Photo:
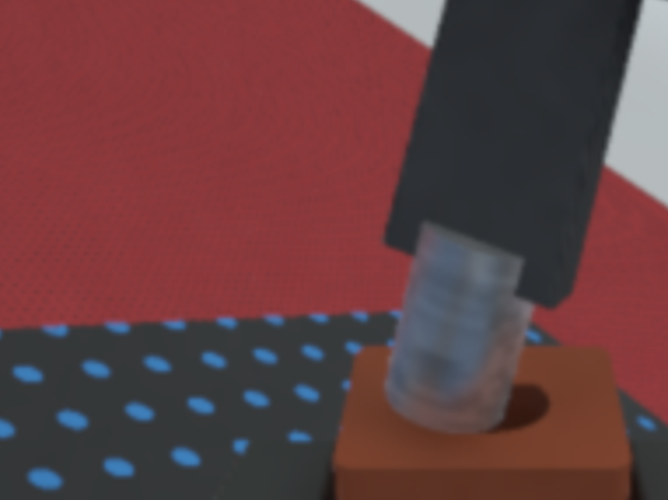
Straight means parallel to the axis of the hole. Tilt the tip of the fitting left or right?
Right

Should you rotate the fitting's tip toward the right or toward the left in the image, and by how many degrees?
Toward the right, 13.6°

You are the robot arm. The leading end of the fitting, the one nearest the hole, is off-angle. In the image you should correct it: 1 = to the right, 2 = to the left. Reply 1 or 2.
1

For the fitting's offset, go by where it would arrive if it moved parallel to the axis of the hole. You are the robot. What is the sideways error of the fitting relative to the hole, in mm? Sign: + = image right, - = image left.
-3.3 mm

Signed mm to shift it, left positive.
-3.3 mm

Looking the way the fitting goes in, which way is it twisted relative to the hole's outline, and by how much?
Clockwise, 22.3°

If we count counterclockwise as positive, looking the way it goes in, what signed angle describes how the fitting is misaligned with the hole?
-22.3°

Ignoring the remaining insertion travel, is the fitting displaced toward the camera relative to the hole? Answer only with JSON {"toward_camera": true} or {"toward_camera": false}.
{"toward_camera": true}

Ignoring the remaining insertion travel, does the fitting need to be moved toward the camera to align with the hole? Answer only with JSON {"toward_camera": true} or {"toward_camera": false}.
{"toward_camera": false}
